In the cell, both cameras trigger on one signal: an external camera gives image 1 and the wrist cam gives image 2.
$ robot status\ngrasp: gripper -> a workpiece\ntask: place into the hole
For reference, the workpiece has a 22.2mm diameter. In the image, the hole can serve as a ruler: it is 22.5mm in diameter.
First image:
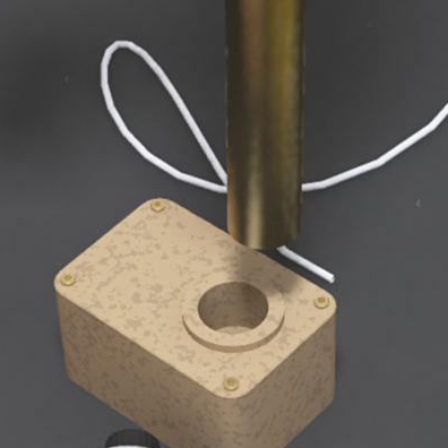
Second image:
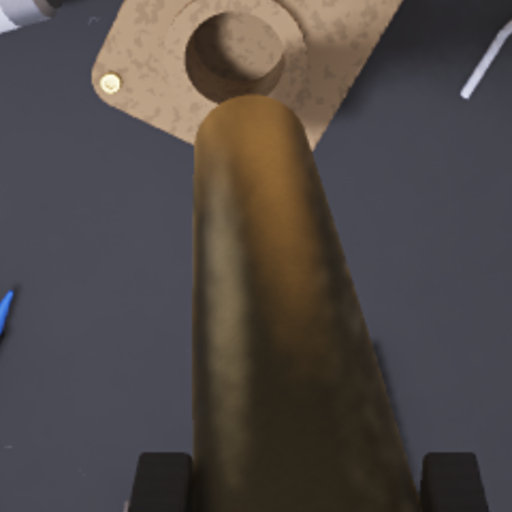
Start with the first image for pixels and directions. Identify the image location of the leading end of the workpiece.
(264, 225)
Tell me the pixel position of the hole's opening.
(233, 307)
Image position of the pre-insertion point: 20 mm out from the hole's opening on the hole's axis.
(231, 263)
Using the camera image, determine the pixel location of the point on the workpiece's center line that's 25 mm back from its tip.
(264, 160)
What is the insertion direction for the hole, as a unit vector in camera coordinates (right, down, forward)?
[0.09, 0.69, 0.72]
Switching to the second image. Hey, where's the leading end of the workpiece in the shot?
(251, 149)
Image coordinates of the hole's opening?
(234, 59)
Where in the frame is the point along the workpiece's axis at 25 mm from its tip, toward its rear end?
(258, 198)
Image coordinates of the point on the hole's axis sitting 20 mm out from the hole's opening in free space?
(228, 84)
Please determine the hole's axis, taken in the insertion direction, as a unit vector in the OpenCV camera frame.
[0.00, -0.53, 0.85]
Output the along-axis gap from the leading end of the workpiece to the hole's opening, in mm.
33.4
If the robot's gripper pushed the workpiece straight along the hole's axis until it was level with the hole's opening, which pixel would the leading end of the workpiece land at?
(257, 99)
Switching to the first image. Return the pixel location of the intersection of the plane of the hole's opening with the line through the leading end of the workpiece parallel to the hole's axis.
(265, 300)
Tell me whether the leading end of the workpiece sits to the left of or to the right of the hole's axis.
right
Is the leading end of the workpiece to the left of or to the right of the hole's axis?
right
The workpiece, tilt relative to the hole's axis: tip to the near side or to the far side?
near side
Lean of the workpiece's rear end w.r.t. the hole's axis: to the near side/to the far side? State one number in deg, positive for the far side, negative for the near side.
+5
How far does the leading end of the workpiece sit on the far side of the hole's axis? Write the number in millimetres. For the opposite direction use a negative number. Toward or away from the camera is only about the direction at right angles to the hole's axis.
+2.8
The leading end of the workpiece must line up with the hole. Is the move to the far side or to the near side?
near side
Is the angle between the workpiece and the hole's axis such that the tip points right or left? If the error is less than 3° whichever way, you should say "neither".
neither
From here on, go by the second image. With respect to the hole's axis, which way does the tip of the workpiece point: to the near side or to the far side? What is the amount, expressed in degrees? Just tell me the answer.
1° to the far side
